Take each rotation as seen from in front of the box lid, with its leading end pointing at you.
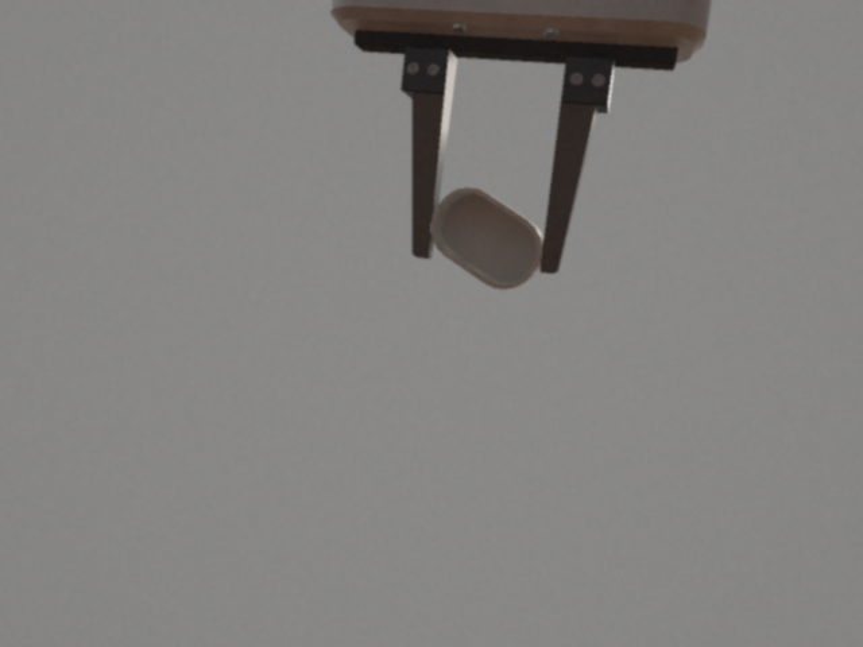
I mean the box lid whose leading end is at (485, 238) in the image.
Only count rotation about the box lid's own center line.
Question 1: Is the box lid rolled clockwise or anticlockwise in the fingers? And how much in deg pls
Clockwise, 27 degrees
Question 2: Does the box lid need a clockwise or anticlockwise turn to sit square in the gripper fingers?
Anticlockwise
